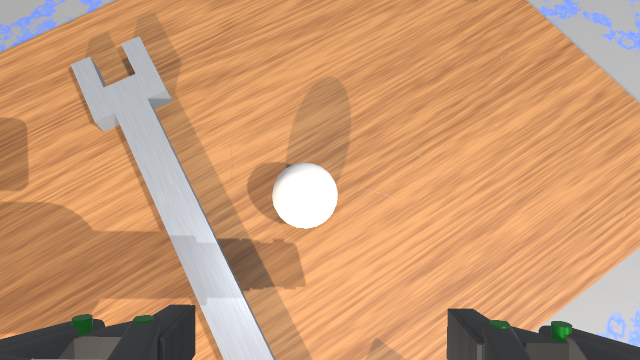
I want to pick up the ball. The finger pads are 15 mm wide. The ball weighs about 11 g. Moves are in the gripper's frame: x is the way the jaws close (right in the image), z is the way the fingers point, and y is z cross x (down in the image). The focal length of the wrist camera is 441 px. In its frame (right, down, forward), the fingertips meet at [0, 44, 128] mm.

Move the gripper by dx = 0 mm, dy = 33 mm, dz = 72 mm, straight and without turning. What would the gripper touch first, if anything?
The wrench

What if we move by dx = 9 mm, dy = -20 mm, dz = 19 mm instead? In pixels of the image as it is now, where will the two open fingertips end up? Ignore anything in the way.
[239, 250] and [459, 252]

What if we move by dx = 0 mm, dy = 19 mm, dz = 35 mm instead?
[222, 344] and [419, 347]
